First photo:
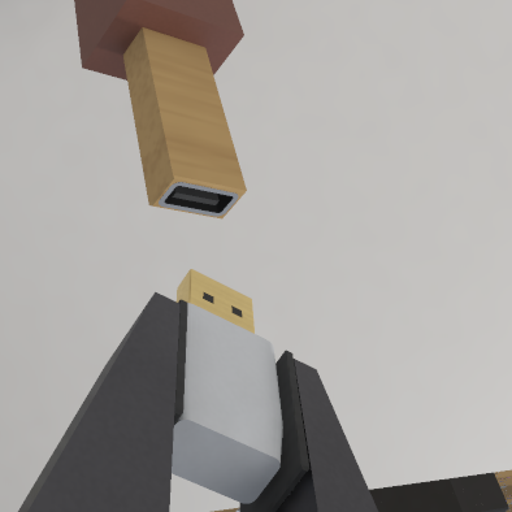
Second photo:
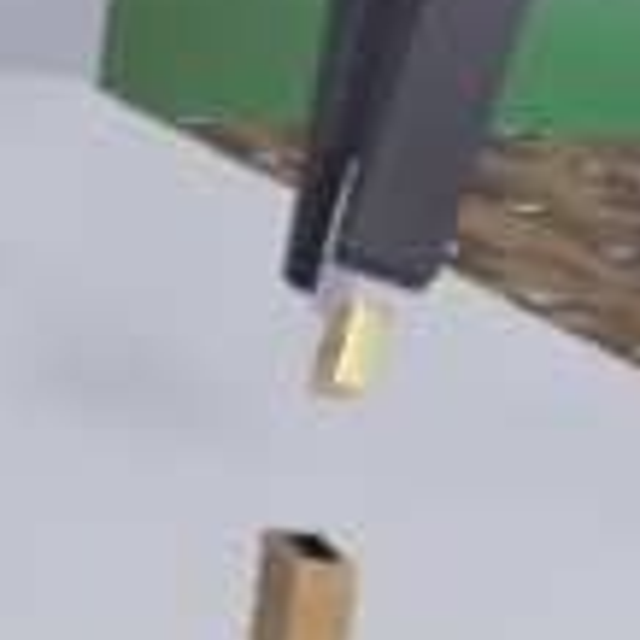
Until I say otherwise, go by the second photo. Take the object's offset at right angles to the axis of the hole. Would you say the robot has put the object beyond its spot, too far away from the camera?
Yes

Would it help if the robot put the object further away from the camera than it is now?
No

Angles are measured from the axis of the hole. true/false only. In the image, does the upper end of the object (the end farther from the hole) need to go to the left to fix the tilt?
true

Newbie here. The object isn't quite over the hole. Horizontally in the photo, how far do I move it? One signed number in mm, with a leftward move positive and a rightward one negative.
+0.8 mm

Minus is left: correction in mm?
-0.8 mm

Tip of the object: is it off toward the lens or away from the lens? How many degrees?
Toward the lens, 25.8°
